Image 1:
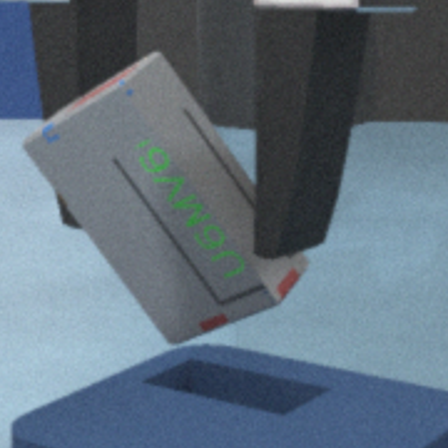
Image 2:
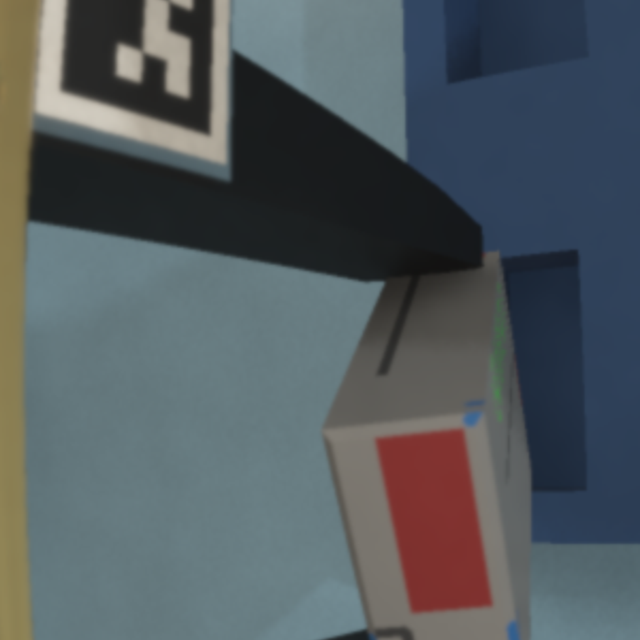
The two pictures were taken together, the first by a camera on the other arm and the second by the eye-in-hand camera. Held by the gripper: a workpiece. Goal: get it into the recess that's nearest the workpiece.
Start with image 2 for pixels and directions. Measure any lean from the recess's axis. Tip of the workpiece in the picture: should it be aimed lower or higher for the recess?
lower
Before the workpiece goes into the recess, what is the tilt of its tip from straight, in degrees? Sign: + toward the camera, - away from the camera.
-26°
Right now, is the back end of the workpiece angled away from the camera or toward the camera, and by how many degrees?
Toward the camera, 26 degrees
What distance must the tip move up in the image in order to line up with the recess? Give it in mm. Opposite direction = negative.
1
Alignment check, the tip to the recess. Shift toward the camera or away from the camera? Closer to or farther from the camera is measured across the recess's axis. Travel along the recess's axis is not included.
Toward
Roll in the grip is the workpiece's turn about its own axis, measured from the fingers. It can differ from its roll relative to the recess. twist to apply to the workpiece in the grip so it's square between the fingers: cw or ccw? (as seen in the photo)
cw
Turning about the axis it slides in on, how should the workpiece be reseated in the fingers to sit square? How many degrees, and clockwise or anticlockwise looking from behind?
5 degrees clockwise
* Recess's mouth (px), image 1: (235, 385)
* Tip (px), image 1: (240, 307)
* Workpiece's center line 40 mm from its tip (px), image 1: (89, 99)
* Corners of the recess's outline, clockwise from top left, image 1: (140, 382), (191, 358), (331, 388), (284, 415)
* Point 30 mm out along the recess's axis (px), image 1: (231, 197)
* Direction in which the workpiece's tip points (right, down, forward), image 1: [0.57, 0.80, 0.17]
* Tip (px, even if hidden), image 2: (464, 369)
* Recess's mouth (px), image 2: (528, 372)
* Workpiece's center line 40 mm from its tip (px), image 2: (431, 580)
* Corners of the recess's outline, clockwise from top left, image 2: (472, 261), (578, 249), (587, 491), (479, 492)
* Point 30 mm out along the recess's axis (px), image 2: (395, 354)
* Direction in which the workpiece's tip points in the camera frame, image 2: [0.09, -0.41, 0.91]
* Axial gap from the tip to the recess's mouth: 12 mm
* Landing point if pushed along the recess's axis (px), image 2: (511, 374)
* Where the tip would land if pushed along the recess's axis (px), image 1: (242, 381)
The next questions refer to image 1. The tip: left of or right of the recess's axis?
Right
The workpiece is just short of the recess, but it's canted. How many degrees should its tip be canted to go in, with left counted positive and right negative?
+34°
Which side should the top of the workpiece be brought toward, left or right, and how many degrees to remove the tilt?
Right, 34°
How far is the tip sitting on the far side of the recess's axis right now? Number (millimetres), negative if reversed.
2
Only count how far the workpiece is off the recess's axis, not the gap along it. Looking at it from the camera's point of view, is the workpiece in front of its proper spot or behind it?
behind
